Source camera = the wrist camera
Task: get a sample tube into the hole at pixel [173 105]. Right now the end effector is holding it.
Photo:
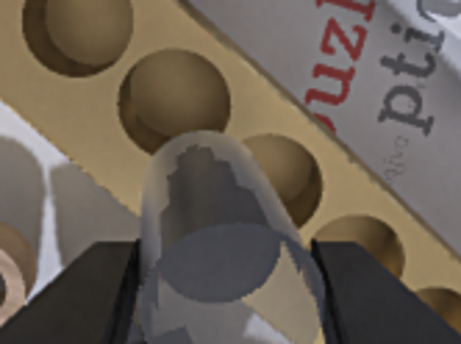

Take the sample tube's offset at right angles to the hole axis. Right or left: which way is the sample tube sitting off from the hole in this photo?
right
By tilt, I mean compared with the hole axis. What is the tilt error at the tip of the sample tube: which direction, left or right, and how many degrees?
Left, 6.2°
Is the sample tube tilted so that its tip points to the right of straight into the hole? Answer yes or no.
no
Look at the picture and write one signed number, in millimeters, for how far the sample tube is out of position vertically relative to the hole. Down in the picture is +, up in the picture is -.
+10 mm
